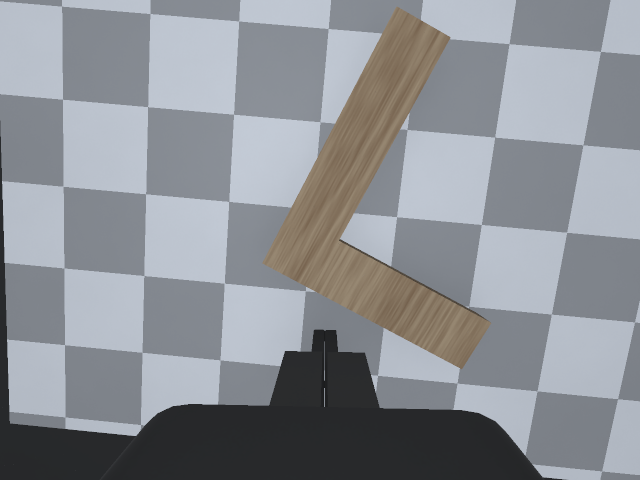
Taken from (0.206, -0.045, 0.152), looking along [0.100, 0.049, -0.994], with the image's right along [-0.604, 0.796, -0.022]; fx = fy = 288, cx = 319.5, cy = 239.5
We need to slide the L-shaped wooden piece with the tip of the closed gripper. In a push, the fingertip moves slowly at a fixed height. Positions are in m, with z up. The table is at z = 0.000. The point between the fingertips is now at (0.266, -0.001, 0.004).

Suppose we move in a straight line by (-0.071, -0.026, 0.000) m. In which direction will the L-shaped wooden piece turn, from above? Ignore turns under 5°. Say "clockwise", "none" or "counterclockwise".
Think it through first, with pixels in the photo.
The push goes from (324, 346) to (368, 212).
In the photo, it goes mostly up.
The center of mass is at (370, 216).
The push's line passes through the center of mass.
Pushing up, through the center of mass, slides it with almost no turn.
Answer: none

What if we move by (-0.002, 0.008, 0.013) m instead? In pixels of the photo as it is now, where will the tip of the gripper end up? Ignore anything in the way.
(340, 364)
